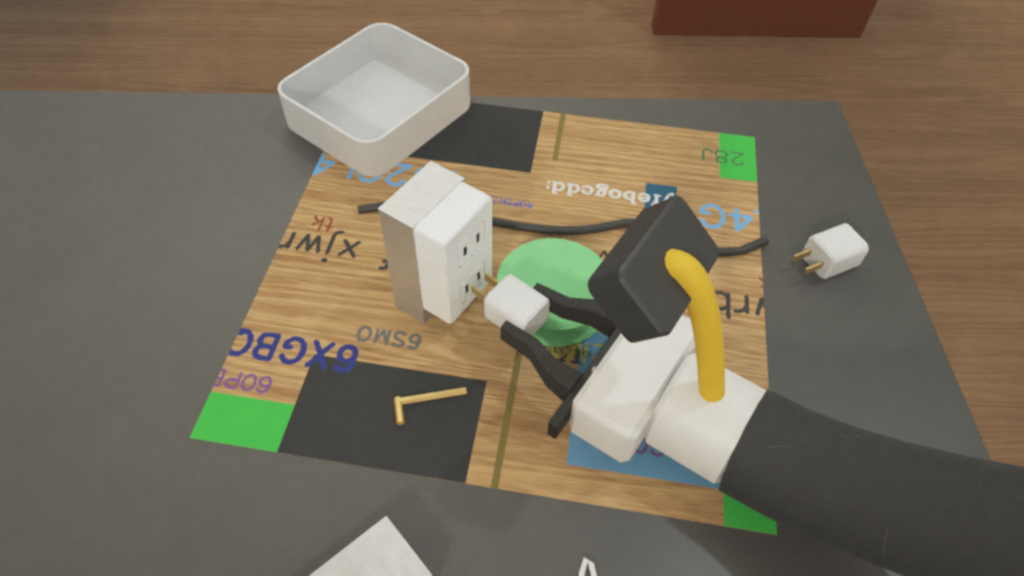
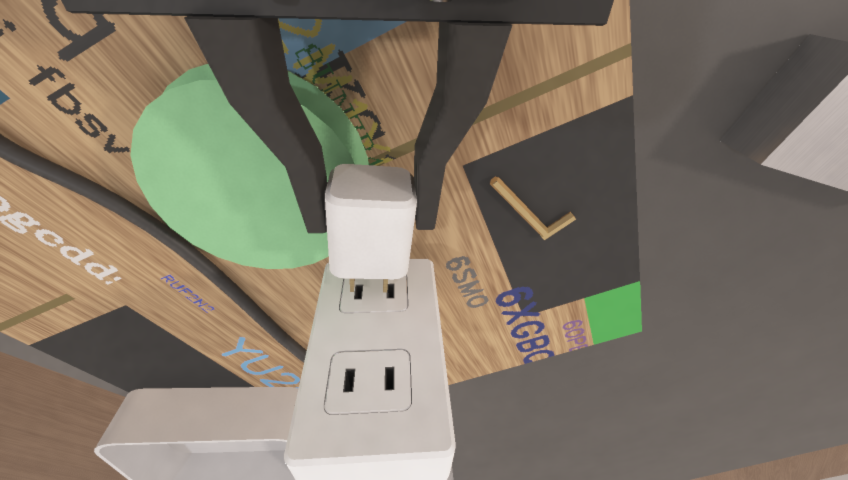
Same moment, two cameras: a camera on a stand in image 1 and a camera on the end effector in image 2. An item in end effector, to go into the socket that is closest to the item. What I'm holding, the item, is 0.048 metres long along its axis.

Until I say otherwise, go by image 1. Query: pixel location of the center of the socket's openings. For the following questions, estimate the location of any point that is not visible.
(472, 282)

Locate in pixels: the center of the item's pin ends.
(478, 282)

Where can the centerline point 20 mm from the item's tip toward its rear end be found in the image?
(502, 298)

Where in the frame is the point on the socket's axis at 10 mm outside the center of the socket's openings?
(485, 289)

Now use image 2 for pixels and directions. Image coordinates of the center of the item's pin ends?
(368, 287)

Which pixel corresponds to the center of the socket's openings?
(374, 291)

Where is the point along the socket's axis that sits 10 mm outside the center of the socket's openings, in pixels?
(373, 273)

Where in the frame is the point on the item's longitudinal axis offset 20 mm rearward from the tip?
(370, 248)

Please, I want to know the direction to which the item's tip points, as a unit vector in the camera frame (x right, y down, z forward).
[-0.12, 0.77, 0.63]

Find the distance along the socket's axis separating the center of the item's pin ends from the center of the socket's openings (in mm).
3

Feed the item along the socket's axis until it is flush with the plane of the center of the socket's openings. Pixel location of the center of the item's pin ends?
(369, 291)

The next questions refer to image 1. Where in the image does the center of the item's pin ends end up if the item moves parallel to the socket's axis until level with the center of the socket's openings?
(474, 280)

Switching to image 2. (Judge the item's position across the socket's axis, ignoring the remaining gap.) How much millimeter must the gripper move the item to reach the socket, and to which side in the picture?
2 mm to the right

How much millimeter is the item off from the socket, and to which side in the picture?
2 mm to the left

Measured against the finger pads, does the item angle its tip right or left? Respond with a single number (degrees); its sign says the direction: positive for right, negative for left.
-5.2

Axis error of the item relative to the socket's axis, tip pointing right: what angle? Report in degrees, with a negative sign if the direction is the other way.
-5.2

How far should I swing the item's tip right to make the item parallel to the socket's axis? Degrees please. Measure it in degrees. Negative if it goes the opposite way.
5.2

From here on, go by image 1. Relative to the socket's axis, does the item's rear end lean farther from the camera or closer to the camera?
closer

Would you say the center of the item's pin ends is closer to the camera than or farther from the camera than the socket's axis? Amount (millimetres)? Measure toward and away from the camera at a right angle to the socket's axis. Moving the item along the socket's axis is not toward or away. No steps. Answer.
1 mm farther

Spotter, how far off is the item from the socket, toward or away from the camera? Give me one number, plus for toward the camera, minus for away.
-1 mm
